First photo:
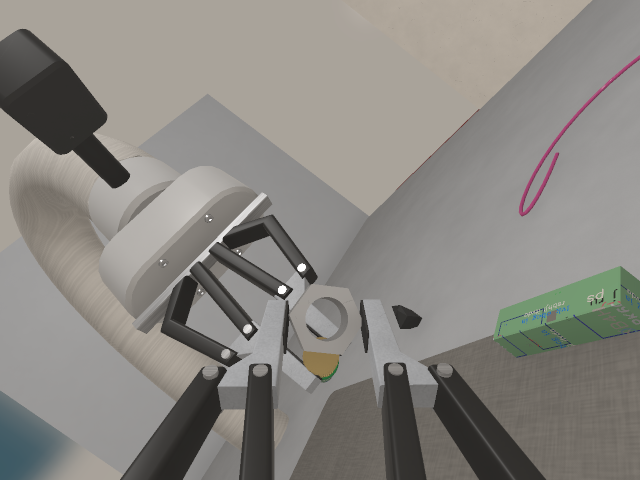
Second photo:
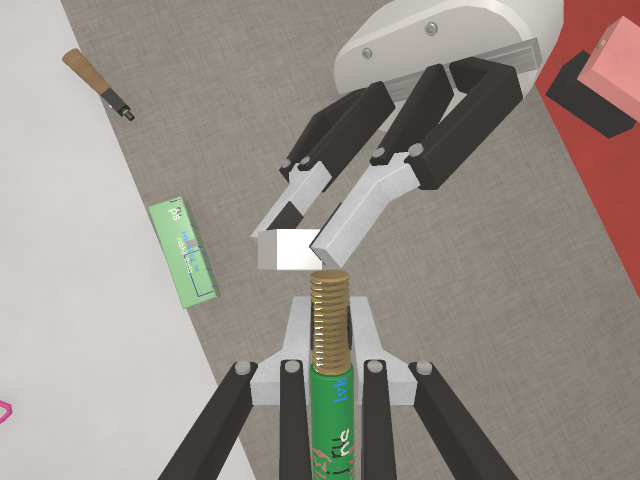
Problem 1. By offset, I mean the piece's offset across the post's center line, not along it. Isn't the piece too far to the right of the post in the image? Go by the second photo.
No

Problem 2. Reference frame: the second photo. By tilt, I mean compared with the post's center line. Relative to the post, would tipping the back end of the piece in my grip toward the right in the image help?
No

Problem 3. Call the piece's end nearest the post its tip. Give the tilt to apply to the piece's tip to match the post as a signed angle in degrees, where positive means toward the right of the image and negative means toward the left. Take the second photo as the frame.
+1.9°

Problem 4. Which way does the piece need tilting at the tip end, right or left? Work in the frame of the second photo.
Right

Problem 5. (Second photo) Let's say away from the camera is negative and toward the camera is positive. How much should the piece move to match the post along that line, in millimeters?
-8.9 mm

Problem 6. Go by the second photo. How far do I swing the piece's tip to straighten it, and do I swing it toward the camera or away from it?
13.1°, away from the camera

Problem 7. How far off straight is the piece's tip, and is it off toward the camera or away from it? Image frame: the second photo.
13.1°, toward the camera
